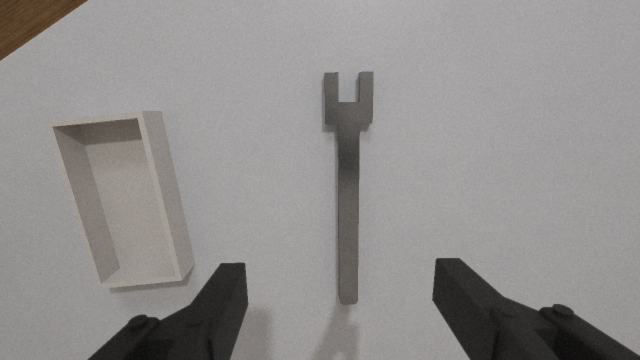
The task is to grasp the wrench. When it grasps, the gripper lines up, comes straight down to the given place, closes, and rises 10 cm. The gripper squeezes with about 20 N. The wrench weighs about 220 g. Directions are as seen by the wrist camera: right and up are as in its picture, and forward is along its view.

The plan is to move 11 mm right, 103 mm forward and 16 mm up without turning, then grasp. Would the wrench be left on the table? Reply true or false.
true
